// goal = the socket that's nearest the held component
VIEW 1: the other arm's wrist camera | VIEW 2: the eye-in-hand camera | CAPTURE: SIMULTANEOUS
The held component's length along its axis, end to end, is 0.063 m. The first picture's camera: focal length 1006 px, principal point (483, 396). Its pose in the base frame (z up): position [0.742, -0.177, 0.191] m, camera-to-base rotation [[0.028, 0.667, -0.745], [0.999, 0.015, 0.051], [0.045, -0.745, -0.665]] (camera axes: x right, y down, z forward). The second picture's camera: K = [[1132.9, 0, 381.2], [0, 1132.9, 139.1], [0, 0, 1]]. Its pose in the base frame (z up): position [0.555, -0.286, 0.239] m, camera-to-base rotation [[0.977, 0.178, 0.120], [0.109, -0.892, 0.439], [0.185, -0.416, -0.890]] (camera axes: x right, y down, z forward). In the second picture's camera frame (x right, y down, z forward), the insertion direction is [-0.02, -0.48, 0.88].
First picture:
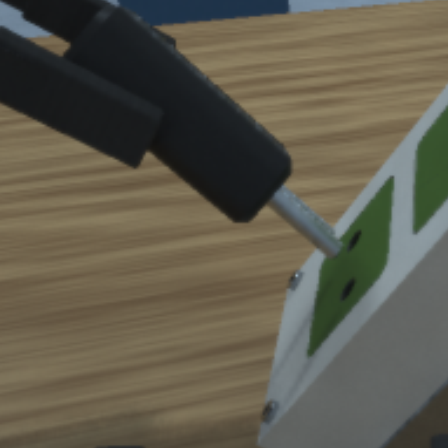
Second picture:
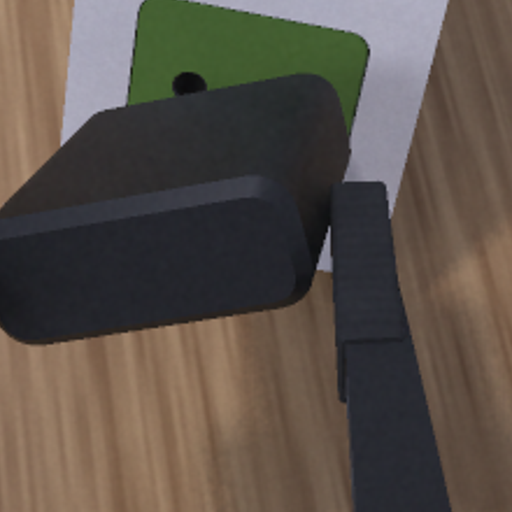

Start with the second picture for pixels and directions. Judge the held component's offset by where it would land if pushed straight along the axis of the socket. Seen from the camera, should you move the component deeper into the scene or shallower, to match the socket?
Deeper
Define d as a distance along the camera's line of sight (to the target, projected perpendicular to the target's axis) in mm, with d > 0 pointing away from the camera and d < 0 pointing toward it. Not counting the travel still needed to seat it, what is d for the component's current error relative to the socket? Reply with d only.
-2.0
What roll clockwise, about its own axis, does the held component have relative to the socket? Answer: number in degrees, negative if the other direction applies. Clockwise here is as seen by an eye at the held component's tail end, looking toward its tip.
-25
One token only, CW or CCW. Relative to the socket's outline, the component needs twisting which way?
CW
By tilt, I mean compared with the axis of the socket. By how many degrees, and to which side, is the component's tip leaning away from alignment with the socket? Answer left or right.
8 degrees, right
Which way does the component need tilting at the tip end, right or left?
Left
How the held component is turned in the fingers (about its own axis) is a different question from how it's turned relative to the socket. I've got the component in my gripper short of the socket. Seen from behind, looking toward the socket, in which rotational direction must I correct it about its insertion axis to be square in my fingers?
Clockwise
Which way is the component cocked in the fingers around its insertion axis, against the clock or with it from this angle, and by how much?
Against the clock, 12°
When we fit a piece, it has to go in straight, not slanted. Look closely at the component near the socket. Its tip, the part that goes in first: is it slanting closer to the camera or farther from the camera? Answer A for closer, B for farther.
B
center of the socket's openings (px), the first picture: (350, 264)
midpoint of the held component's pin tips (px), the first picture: (333, 245)
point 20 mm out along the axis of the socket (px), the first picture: (272, 217)
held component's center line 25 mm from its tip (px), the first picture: (244, 167)
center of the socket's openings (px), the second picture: (243, 97)
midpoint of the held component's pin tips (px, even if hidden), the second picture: (242, 102)
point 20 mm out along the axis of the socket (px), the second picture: (232, 153)
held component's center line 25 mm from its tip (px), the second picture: (208, 155)
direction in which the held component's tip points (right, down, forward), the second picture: [0.08, -0.35, 0.93]
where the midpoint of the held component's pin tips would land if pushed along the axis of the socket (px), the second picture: (245, 86)
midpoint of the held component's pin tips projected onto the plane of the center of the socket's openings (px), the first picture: (355, 258)
